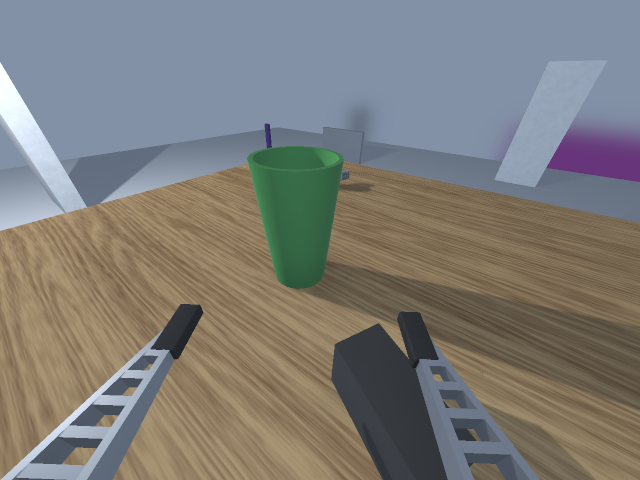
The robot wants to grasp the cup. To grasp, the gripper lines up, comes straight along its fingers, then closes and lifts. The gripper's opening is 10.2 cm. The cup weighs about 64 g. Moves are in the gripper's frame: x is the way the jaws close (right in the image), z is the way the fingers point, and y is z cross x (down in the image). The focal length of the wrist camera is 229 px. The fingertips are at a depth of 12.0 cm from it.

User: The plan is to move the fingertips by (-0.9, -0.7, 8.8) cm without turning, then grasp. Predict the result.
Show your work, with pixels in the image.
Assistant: Open fingertips: (237, 216) and (361, 220)
Their height above the table: 6.0 cm
Way in: clear.
The fingers overlap it by 2.7 cm from their tips.
Width at the pads: 5.7 cm
Once gripped, the pads press on it about 10° from head-on.
Weight: about 64 g
Center of mass: (298, 223)
The pads can hold that.
Answer: It's held firmly, and lifts cleanly.

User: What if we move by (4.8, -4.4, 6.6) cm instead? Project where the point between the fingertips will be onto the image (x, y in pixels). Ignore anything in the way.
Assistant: (381, 187)

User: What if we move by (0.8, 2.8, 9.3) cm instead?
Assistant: (318, 250)

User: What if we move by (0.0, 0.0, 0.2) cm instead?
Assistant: (300, 308)

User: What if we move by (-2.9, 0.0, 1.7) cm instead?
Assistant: (253, 285)

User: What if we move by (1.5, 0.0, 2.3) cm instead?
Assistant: (327, 281)

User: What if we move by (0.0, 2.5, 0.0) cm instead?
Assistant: (301, 339)

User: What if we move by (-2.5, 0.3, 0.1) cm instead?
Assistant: (252, 311)

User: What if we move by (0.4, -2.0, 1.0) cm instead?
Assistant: (308, 270)
